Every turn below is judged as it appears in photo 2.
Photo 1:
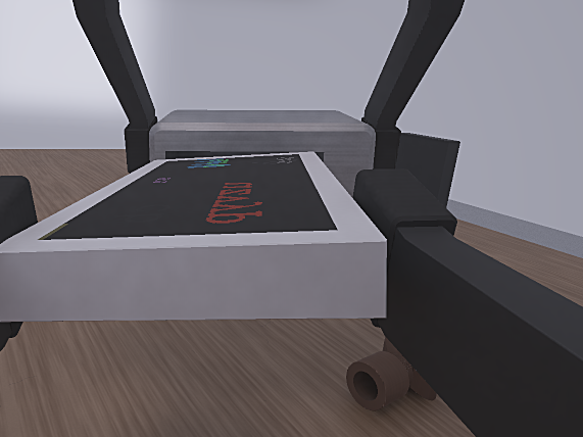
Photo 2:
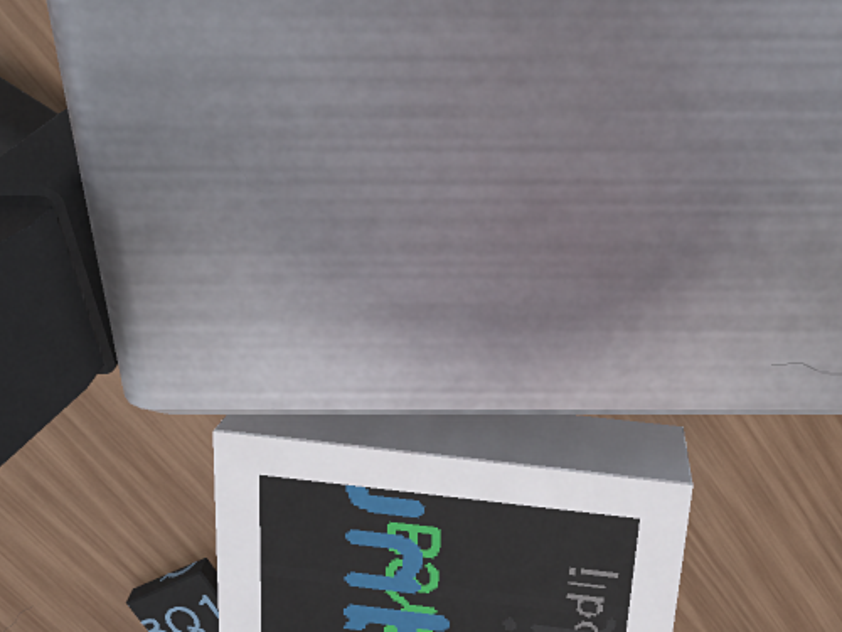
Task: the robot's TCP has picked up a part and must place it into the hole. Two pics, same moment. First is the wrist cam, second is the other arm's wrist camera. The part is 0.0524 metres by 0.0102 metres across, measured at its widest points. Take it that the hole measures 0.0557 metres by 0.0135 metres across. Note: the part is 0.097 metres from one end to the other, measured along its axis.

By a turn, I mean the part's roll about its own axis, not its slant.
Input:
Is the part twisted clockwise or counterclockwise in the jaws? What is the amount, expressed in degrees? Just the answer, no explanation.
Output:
Clockwise, 3°

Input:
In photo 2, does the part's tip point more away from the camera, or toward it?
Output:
Toward

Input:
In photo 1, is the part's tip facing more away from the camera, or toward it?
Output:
Away
